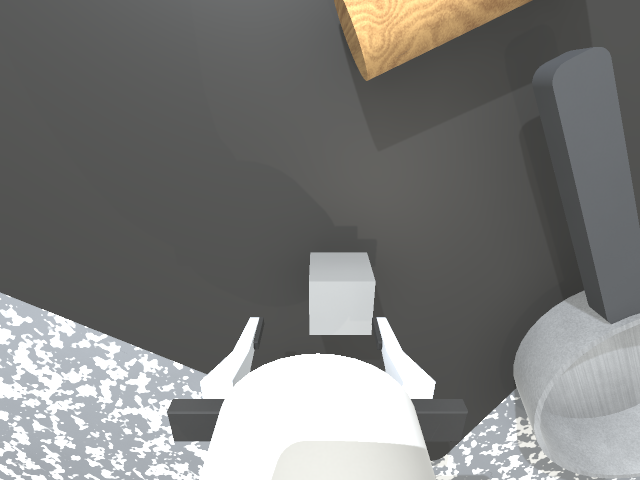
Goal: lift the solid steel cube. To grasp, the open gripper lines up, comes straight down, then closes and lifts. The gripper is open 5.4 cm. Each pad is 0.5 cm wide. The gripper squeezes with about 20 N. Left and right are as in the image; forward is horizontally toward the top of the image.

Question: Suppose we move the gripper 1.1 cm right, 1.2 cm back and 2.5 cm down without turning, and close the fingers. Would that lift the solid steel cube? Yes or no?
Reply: Yes

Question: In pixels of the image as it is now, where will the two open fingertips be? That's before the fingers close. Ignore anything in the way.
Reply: (291, 311) and (384, 311)

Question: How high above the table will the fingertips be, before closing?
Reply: 1.5 cm

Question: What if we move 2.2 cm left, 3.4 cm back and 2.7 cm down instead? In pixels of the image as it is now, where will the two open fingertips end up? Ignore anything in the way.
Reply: (238, 339) and (326, 339)

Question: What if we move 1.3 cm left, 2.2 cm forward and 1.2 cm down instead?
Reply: (239, 270) and (346, 270)

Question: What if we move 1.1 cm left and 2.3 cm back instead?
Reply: (246, 356) and (348, 356)

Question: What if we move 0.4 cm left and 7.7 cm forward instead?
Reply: (243, 167) and (373, 168)
